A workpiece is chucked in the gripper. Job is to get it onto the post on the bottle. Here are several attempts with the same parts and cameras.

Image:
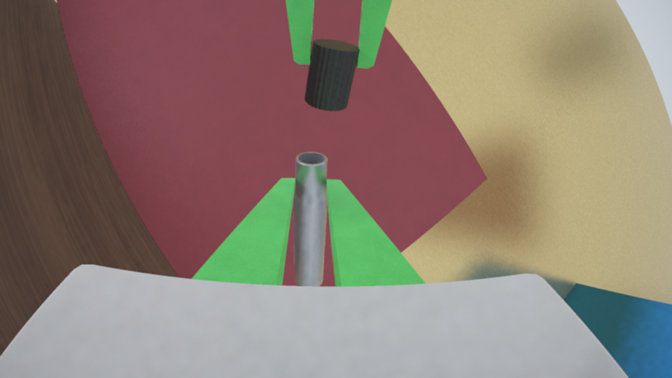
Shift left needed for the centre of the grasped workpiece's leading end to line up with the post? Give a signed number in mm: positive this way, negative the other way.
6.4

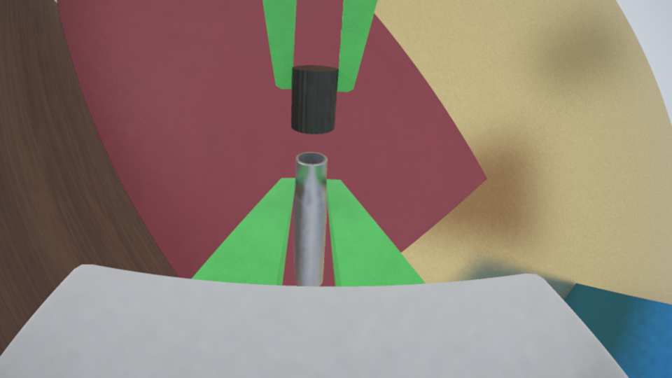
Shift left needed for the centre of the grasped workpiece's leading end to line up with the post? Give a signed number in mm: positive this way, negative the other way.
0.0

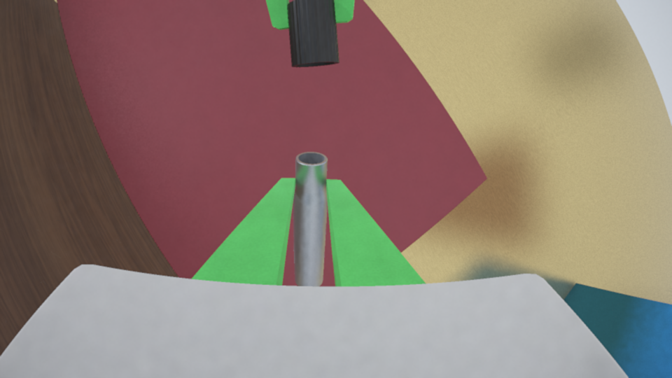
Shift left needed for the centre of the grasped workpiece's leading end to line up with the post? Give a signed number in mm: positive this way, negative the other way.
-0.1

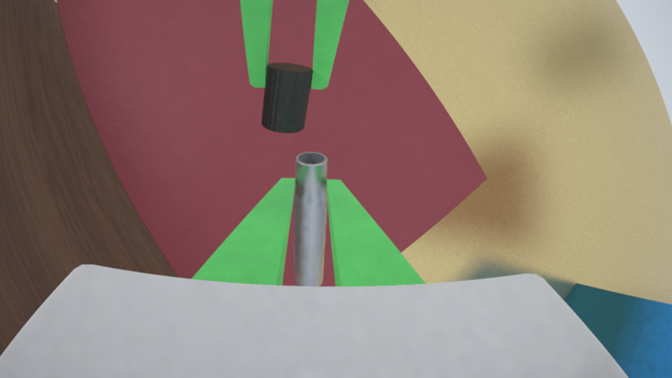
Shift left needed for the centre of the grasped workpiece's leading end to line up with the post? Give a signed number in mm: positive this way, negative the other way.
-15.9
